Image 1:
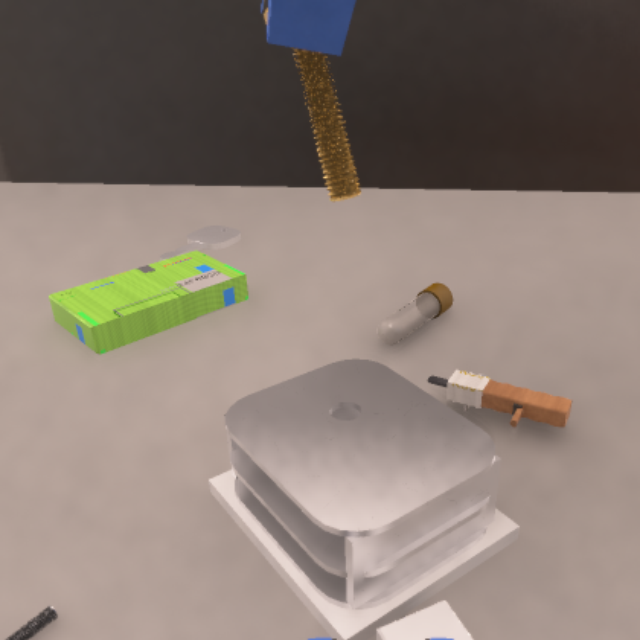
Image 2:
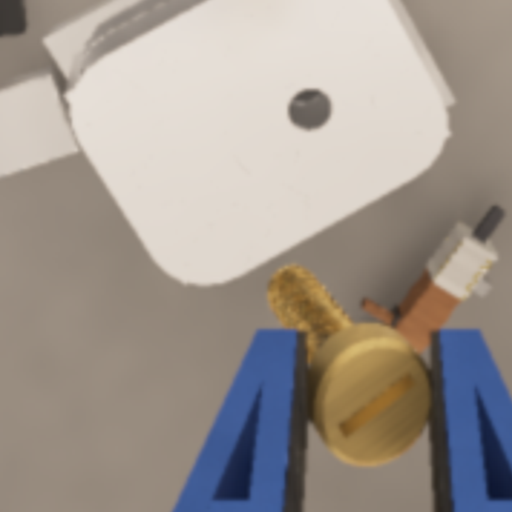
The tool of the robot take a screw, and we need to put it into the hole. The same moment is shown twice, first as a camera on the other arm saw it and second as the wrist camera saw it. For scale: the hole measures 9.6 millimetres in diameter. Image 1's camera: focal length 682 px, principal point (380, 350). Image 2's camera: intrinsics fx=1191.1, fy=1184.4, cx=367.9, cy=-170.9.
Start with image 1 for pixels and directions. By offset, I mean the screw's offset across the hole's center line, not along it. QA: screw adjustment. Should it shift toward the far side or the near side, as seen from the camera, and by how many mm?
Far side, 10.1 mm

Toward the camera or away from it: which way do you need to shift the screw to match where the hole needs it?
Away

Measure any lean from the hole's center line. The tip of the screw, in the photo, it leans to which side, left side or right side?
right

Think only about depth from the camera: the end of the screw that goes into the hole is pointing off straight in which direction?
Toward the camera

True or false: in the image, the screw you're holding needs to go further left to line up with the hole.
True
